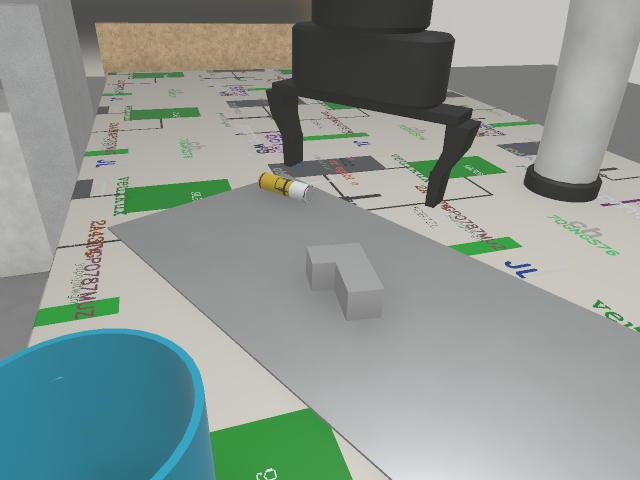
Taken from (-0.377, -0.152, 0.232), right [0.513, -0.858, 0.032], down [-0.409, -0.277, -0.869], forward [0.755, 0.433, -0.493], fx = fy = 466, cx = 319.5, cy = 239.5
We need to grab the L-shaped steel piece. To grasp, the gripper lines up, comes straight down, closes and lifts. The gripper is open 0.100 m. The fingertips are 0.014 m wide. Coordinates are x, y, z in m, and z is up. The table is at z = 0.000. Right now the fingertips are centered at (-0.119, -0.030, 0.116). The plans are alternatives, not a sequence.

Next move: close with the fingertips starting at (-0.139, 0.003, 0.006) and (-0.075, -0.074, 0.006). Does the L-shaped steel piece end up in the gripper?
Yes

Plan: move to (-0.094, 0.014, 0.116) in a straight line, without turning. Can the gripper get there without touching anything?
Yes.

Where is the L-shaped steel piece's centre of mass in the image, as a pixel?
(345, 276)

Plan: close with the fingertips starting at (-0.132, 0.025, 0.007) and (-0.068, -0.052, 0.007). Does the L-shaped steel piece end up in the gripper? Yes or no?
Yes

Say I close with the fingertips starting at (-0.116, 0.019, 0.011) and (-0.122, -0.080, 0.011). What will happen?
It slips out as the fingers close.

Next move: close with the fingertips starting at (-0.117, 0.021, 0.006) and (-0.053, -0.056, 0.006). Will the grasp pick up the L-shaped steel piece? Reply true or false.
true

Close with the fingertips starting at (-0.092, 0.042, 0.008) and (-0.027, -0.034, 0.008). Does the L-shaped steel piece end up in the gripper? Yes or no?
Yes

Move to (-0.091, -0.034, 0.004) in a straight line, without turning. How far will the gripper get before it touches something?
About 0.091 m

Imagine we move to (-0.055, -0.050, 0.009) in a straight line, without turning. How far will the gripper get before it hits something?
About 0.105 m
